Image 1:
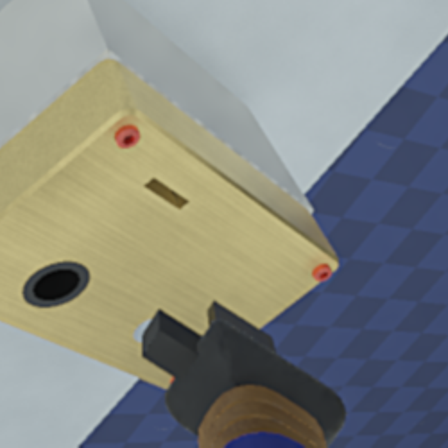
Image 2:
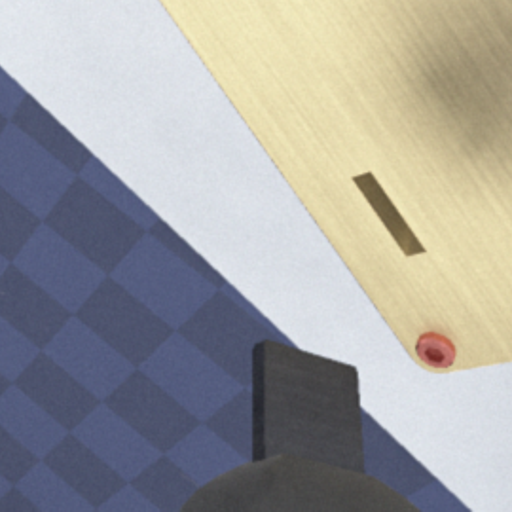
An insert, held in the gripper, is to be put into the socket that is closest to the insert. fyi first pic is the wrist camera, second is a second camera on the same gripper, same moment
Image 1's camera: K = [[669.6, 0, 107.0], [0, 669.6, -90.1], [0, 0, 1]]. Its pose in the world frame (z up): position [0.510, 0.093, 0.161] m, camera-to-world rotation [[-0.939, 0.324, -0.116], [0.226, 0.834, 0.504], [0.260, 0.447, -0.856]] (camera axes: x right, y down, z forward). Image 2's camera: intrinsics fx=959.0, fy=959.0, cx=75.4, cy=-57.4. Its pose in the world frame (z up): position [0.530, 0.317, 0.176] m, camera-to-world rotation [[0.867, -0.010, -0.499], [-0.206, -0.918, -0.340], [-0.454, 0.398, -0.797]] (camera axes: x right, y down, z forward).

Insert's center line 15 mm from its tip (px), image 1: (250, 382)
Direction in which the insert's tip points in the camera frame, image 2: [0.12, -0.77, 0.63]

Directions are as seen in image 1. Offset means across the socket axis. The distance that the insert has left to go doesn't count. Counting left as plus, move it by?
3.3 mm

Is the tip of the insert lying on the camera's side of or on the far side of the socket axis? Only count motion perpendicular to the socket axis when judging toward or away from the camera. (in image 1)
Far side

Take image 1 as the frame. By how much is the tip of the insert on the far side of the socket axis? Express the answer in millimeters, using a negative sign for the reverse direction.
+2.6

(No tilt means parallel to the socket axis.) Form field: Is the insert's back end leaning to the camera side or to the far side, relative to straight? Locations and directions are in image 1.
The back end leans 29.1° to the camera side.

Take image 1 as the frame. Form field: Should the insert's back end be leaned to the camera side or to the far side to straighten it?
The back end should be leaned 29.1° to the far side.
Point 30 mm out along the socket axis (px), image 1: (220, 322)
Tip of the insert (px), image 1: (239, 322)
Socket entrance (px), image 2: (388, 214)

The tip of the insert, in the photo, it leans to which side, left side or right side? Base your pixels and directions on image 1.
right

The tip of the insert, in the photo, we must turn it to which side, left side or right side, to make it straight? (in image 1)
left

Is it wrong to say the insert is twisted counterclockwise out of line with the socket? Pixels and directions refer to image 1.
No

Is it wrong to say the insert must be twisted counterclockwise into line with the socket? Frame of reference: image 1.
Yes
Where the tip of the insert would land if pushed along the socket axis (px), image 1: (183, 194)
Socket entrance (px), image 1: (167, 193)
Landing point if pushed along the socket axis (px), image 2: (361, 197)
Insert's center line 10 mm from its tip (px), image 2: (308, 449)
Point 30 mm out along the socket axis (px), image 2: (338, 376)
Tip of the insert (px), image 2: (305, 354)

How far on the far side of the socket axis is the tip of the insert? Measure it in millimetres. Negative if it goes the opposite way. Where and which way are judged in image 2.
-1.0

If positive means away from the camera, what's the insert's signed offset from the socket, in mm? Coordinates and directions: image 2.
-1.0 mm

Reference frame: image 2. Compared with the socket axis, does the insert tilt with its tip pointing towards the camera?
Yes

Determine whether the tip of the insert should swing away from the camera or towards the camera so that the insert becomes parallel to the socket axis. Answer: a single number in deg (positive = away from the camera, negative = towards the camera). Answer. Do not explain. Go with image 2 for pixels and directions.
+23.3
